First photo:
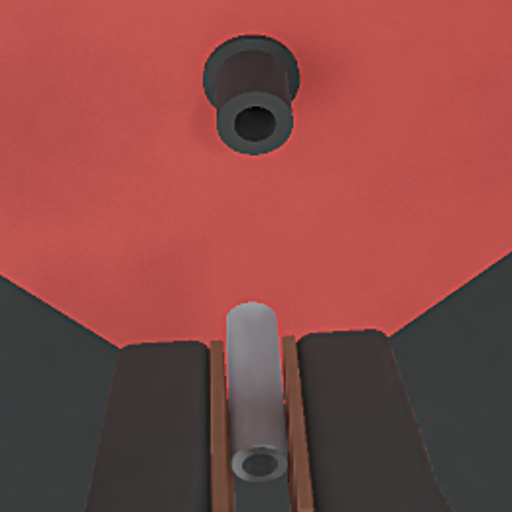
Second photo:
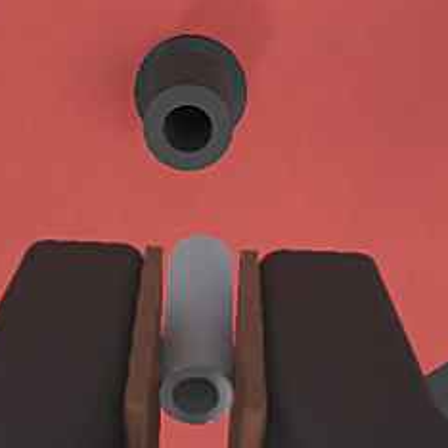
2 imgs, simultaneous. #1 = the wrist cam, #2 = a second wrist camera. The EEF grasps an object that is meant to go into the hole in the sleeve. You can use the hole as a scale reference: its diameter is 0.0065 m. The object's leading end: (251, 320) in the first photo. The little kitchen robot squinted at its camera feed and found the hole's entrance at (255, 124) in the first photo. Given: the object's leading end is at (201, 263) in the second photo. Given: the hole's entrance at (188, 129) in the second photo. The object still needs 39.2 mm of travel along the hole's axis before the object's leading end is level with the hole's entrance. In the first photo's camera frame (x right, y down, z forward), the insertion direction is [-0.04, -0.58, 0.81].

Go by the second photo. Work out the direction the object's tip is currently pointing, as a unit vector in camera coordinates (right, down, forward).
[0.03, -0.60, 0.80]

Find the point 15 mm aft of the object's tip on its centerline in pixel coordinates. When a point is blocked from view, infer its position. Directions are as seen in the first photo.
(257, 416)

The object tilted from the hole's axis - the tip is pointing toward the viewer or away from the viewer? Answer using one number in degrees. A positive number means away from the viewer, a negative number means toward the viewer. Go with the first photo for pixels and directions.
0

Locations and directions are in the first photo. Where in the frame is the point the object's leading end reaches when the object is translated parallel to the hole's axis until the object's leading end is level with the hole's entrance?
(240, 138)

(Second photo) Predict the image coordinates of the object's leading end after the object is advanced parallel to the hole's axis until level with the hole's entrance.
(207, 111)

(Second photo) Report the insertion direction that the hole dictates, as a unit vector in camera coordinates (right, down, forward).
[0.03, -0.60, 0.80]

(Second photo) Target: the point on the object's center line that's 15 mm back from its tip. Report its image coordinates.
(197, 350)

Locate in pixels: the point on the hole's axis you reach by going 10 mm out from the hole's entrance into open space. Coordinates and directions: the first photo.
(258, 163)

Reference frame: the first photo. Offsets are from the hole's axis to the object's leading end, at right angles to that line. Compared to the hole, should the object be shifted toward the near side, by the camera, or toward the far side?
Toward the near side, 2.4 mm.

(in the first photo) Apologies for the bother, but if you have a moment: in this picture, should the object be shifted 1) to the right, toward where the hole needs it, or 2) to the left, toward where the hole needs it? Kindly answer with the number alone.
1

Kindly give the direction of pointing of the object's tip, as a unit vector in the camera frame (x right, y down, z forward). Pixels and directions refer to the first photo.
[-0.03, -0.58, 0.81]
